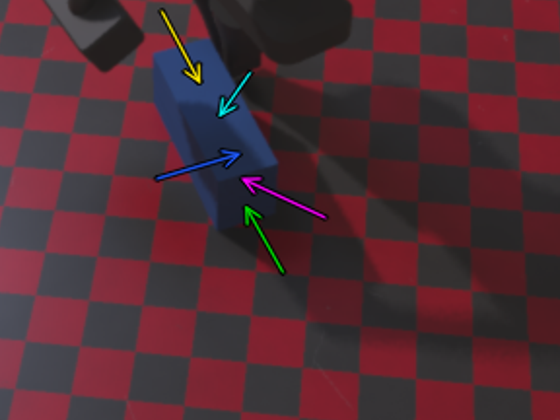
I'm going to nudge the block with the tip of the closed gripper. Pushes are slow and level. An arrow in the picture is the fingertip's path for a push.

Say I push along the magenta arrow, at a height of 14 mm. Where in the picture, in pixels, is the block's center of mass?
[212, 132]

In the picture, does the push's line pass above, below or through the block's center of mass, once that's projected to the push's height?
Below it

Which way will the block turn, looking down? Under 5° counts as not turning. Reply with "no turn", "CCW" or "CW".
CW
